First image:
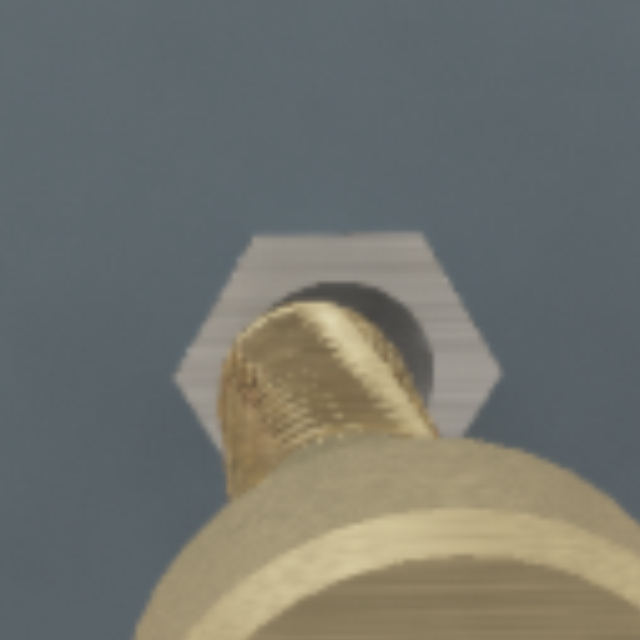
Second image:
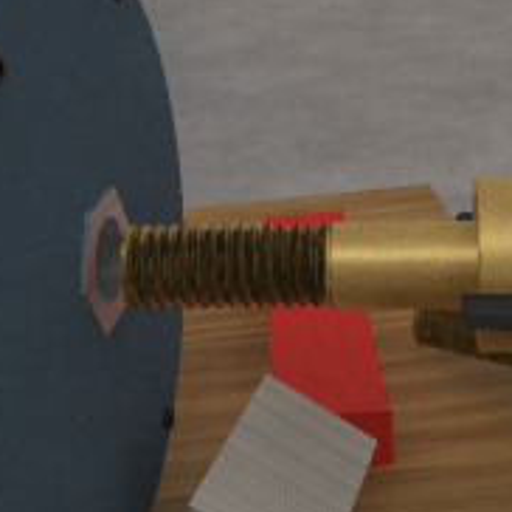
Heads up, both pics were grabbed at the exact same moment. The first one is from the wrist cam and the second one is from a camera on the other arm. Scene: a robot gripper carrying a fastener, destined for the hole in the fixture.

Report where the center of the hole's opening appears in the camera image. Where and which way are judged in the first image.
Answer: x=337, y=375
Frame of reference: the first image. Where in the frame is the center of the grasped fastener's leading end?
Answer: x=309, y=390
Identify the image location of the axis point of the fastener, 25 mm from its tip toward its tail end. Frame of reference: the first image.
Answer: x=332, y=463
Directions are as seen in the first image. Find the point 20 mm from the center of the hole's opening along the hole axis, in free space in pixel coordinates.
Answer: x=349, y=428
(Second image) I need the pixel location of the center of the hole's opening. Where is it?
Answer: x=110, y=260
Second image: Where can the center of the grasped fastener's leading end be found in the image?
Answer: x=129, y=266
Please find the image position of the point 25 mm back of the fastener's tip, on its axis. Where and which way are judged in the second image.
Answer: x=236, y=266
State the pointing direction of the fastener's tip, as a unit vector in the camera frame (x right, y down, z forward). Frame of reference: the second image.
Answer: [-0.99, 0.02, 0.13]
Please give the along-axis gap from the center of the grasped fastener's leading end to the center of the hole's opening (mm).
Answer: 6
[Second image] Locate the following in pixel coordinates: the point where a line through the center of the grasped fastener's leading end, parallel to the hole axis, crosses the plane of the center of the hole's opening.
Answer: x=106, y=266
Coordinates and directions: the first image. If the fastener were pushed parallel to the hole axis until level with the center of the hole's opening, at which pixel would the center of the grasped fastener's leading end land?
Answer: x=307, y=376
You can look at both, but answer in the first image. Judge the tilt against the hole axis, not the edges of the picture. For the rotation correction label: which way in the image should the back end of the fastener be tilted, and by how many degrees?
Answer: Left, 2°
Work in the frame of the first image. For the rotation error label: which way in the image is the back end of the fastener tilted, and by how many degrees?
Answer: Right, 2°
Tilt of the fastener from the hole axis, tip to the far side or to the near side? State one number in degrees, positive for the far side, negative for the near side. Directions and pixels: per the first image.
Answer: -1
